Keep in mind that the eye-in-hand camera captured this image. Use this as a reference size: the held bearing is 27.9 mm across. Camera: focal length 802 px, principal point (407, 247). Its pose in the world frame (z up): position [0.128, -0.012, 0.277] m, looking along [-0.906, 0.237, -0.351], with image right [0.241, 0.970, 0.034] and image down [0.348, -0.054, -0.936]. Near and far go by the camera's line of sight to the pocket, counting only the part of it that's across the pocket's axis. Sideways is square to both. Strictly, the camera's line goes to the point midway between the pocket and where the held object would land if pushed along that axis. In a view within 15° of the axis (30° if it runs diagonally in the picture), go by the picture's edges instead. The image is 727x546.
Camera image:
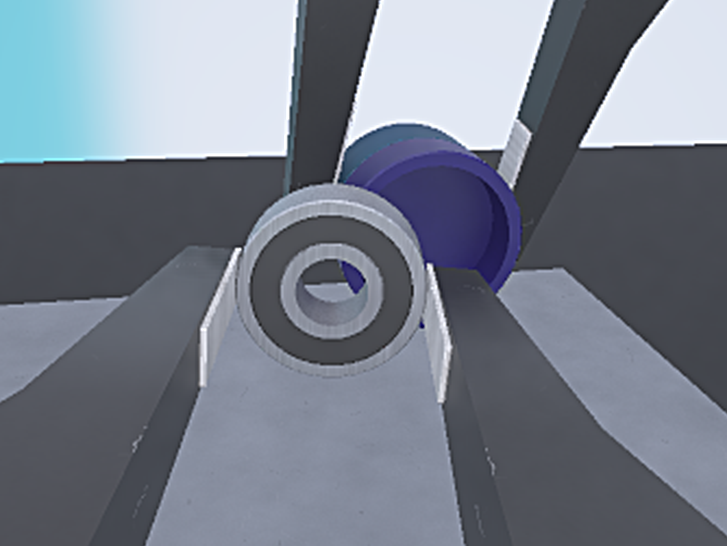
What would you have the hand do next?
Swing the held bearing's tail end 9 degrees to the right and 7 degrees further from the camera, pivoting on its leading end. Shift the held bearing 17 mm to the right and 12 mm further from the camera. Then push it straight in.
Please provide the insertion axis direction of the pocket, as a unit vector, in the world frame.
[-1.00, 0.00, 0.00]
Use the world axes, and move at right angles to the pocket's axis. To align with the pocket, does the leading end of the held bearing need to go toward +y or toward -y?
+y
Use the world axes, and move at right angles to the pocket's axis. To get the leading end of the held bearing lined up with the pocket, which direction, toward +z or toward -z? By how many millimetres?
-z, 2 mm
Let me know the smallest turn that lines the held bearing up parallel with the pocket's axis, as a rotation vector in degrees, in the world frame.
[0, 1, 11]
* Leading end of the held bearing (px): (333, 270)
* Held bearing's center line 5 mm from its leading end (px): (332, 282)
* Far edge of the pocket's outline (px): (468, 303)
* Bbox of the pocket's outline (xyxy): [355, 166, 509, 315]
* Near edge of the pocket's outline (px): (396, 178)
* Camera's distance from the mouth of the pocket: 14.3 cm
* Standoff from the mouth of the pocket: 14 mm
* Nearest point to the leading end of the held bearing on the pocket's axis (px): (457, 273)
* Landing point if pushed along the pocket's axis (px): (320, 239)
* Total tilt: 11 degrees
